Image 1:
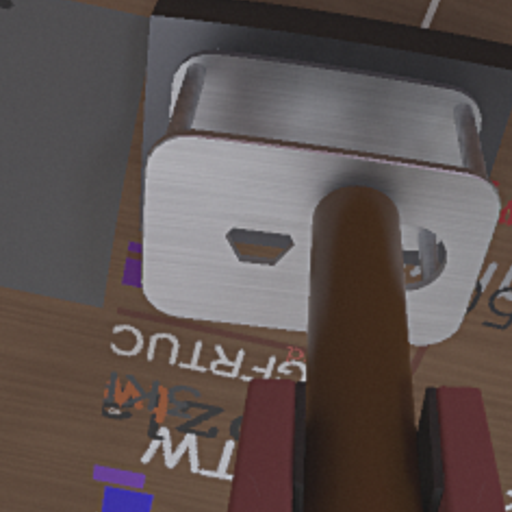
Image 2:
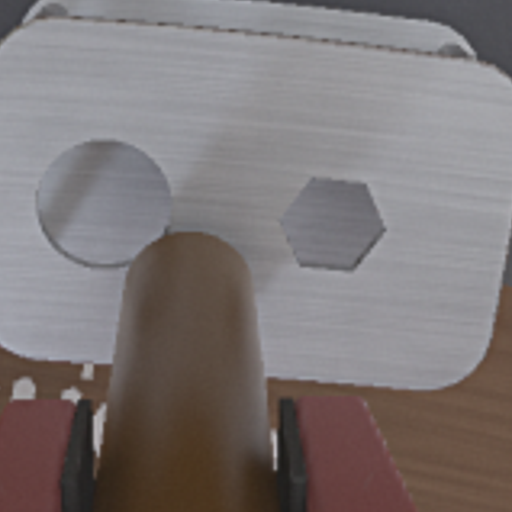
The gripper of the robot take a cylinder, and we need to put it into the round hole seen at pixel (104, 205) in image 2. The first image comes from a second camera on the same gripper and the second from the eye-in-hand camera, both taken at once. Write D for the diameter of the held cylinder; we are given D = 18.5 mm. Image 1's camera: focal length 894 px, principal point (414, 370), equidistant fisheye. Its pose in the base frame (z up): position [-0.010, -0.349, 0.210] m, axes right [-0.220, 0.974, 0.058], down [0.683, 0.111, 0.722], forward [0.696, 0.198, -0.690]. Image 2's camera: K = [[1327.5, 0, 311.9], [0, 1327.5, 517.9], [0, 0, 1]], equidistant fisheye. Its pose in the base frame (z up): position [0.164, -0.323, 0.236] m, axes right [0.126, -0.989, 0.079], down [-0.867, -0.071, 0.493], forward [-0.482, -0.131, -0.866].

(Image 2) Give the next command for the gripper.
Shift the cylinder 13.3 mm left and 10.5 mm closer to the camera. Then slide it straight in.
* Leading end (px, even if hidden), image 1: (355, 216)
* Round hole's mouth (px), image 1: (404, 259)
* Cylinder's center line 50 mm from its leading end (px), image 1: (359, 391)
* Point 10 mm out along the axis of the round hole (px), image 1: (406, 288)
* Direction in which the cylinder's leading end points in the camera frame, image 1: [-0.06, -0.72, 0.69]
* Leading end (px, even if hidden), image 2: (188, 288)
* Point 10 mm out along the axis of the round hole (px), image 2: (99, 226)
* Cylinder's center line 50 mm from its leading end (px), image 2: (186, 445)
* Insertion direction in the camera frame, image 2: [-0.08, -0.49, 0.87]
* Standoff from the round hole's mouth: 1.6 mm
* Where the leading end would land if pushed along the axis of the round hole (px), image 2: (189, 285)
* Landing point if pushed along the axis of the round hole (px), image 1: (355, 212)
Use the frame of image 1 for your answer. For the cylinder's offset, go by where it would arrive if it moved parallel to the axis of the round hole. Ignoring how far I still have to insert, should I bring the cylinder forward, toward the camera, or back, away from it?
I should bring it back.
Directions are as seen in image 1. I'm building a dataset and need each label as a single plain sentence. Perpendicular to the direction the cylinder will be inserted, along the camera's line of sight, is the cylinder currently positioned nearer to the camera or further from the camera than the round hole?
It is positioned nearer to the camera.
